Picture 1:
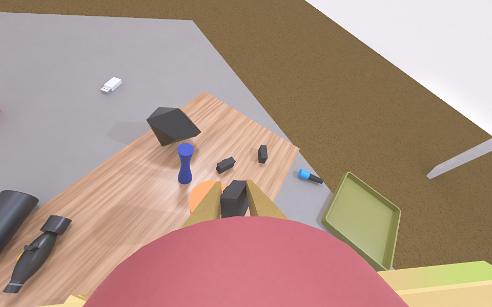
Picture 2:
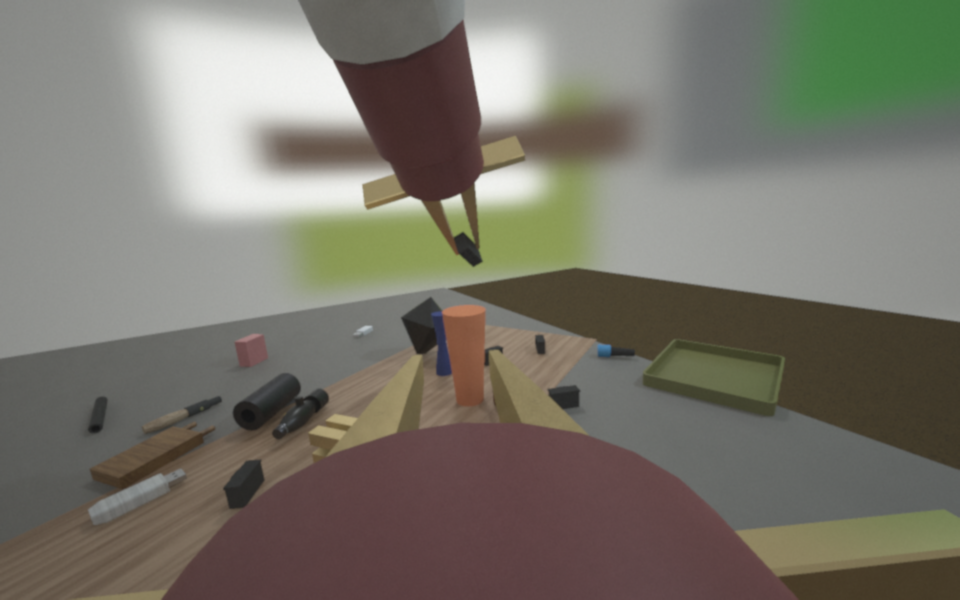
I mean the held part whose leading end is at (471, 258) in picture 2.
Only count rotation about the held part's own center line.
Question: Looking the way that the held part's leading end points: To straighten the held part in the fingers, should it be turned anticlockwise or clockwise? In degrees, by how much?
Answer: 18° anticlockwise
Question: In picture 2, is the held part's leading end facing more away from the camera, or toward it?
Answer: toward
